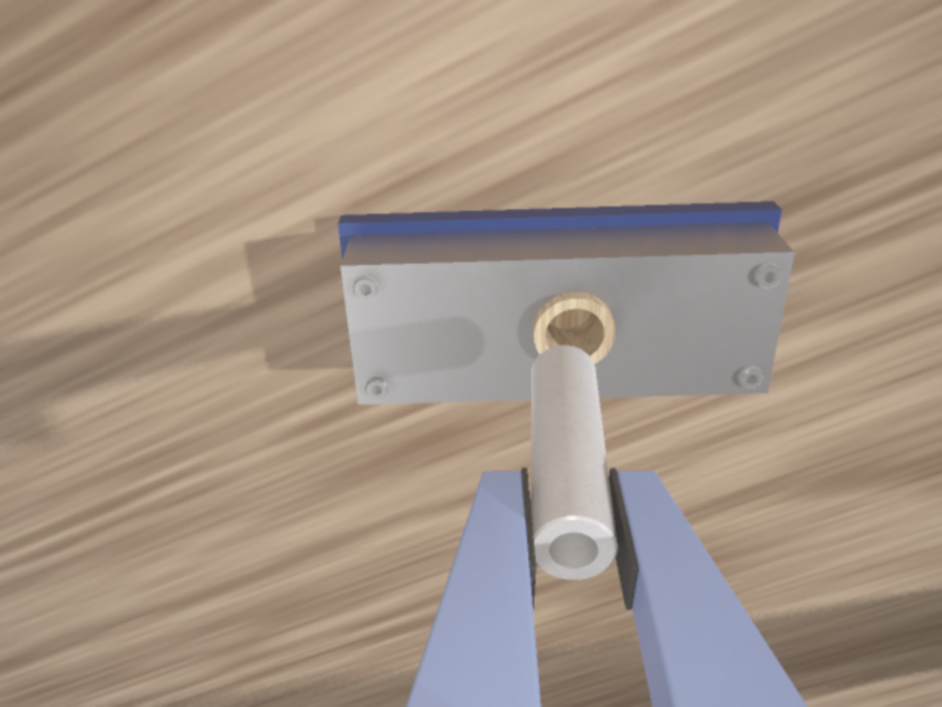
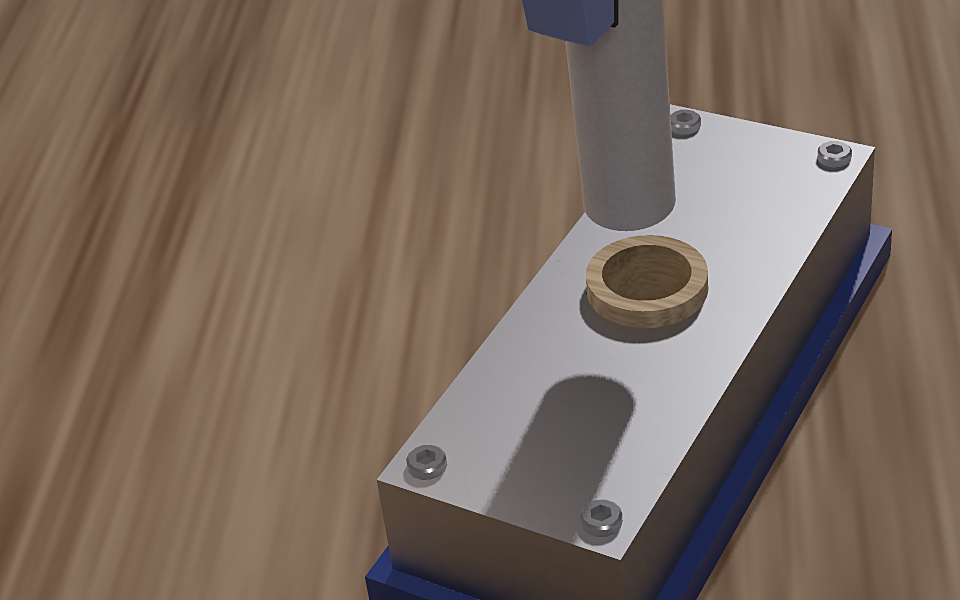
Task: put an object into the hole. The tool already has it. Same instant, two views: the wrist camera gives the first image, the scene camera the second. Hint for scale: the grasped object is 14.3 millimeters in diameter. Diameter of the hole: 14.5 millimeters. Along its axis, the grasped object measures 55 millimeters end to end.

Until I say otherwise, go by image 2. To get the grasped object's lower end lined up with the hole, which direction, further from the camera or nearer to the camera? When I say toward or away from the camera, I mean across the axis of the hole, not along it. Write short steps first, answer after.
Image 2: leading end at [629, 200], hole at [646, 272]
Image 1: leading end at [563, 372], hole at [574, 335]
Let g be the gap along the axis, d the offset away from image 2's camera, and s the offset to the right in image 2
s ≈ -2.2 mm
In image 2 it looks 11.1 mm out along the axis: 0.78 g + 0.62 d = 11.1
In image 1 it looks -4.4 mm across the axis (right is positive): 0.98 d + 0.22 s = -4.4
Solving: g = 17.4 mm, d = -4.0 mm
Answer: Further

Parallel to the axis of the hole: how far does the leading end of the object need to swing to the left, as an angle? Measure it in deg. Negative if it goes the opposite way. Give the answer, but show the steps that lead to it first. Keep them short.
Leading end at [629, 200]
30 mm back along its center line: [615, 40]
If it were straight, that would be at [621, 32]
The difference has a component of 6.4 px to the left
At about 7.0 px/mm, that's 6.4 / 7.0 = 0.9 mm
Its back end leans asin(0.9 / 30) = 2° that way, so its leading end points to the right
Answer: 2

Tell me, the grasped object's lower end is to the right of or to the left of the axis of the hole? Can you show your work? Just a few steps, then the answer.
Leading end at [629, 200], hole at [646, 272]
Gap along the axis ≈ 17.4 mm
Pushed straight in, it lands at [633, 288]
Its miss has a component of 13.6 px to the left
Scale that way ≈ 6.23 px/mm
Offset = 13.6 / 6.23 = 2.2 mm
Answer: Left

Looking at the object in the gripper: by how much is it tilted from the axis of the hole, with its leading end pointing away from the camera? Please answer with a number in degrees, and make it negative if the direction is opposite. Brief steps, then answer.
If it were straight, the object would be seen about 54° from end-on
It's seen about 50° from end-on
Its back end leans 54 - 50 = 4° nearer to the camera, so its leading end points further from the camera
Answer: 4
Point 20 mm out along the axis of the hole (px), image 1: [585, 379]
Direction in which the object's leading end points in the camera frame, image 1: [0.07, -0.51, 0.86]
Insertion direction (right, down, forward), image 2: [0.09, 0.77, 0.63]
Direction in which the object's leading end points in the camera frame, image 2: [0.13, 0.73, 0.67]
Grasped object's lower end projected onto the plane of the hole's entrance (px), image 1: [556, 334]
